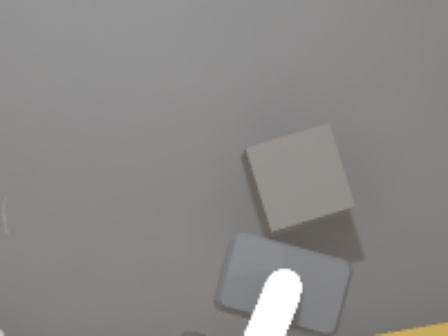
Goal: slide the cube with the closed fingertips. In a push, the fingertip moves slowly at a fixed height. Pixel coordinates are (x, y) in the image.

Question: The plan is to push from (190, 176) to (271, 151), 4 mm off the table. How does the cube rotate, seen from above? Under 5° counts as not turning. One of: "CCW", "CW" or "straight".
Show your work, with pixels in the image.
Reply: In the image, it goes mostly right.
The center of mass is at (296, 181). Projected to the push's height, it's at (294, 185).
The push's line passes above the center of mass.
Pushing right, above the center of mass, turns it clockwise.
Answer: CW
